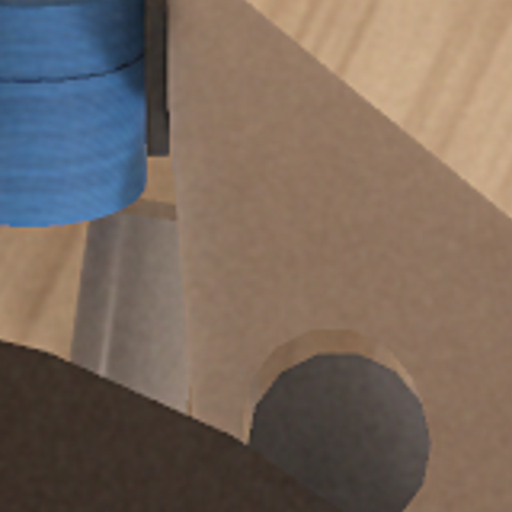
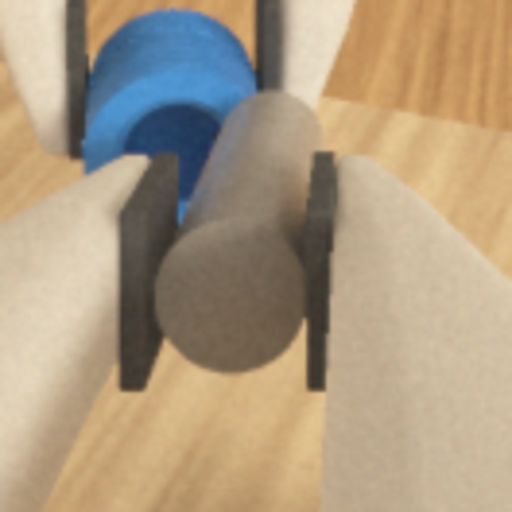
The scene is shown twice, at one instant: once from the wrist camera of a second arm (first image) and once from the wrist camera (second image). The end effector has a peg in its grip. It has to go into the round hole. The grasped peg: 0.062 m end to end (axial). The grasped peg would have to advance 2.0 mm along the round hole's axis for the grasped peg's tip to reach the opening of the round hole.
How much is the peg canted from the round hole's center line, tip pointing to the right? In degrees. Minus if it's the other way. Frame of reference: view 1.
9
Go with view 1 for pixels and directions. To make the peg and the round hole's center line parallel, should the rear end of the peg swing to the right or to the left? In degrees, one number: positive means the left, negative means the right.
-9
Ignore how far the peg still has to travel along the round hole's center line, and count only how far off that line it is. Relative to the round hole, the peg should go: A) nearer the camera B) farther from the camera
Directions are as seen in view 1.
B
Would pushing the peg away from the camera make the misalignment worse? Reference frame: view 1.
No
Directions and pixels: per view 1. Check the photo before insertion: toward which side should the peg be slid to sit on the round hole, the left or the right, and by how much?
The left, 12.6 mm
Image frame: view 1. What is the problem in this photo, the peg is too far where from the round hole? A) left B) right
B
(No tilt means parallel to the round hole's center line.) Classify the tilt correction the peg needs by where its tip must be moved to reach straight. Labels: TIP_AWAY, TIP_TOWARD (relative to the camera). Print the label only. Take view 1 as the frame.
TIP_TOWARD
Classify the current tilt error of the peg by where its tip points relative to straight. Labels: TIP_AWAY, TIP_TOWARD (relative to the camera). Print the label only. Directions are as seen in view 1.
TIP_AWAY
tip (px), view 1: (149, 208)
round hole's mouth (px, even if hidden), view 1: (43, 184)
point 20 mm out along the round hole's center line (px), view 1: (43, 358)
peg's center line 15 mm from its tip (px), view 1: (131, 351)
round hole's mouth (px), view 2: (176, 158)
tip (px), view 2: (272, 143)
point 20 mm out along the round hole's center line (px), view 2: (181, 233)
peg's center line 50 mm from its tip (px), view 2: (242, 256)
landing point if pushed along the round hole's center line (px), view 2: (270, 136)
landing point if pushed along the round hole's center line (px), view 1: (149, 190)
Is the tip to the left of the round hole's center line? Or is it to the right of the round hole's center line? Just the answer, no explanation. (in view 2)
right
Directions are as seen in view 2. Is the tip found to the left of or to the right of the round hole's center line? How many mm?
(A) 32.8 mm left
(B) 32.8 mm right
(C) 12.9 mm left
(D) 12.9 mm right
D
